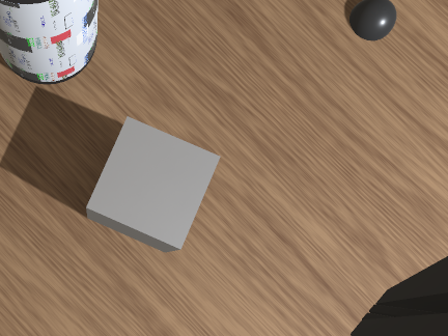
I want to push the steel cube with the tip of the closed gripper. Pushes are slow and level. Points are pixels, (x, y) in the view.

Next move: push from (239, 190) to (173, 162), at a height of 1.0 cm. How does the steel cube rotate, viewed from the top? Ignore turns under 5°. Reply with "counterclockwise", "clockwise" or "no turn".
counterclockwise
